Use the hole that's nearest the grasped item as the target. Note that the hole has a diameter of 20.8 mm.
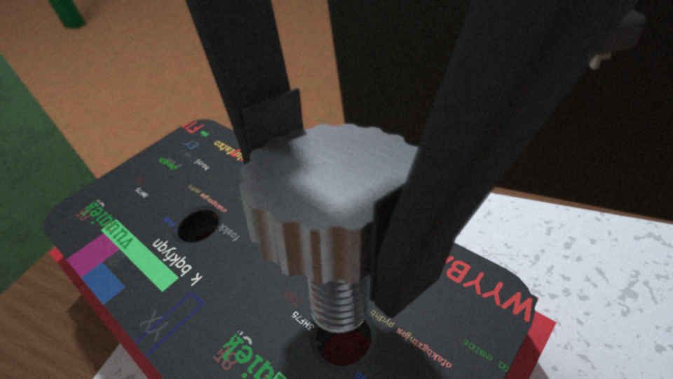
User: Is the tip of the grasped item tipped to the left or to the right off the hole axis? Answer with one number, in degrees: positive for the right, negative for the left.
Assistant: -8
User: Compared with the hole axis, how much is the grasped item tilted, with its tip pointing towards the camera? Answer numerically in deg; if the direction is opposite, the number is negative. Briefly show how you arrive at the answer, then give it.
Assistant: Tip at [339, 308]
50 mm back along its center line: [335, 187]
If it were straight, that would be at [313, 210]
The difference has a component of 18.7 px further from the camera
At about 2.83 px/mm, that's 18.7 / 2.83 = 6.6 mm
Its tail end leans asin(6.6 / 50) = 8° that way, so its tip points nearer to the camera
Final answer: 8
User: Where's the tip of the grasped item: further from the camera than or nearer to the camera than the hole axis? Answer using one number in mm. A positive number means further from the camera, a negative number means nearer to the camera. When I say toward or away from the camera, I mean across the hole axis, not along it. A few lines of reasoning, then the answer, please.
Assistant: Tip at [339, 308], hole at [343, 335]
Gap along the axis ≈ 18.4 mm
Pushed straight in, it lands at [345, 333]
Its miss has a component of 1.2 px further from the camera
Scale that way ≈ 2.62 px/mm
Offset = 1.2 / 2.62 = 0.5 mm
Final answer: 0.5
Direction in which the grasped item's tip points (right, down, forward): [0.02, 0.81, 0.58]
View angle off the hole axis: 25°
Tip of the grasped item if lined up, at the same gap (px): [336, 311]
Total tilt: 11°
